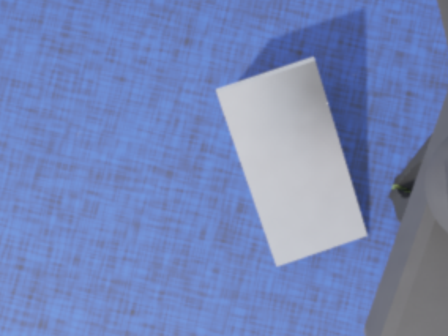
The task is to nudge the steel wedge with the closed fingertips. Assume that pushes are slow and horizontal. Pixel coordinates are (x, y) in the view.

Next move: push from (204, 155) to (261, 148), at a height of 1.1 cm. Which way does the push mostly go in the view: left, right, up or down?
right

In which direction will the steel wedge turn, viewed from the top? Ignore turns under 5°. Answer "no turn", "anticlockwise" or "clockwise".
no turn
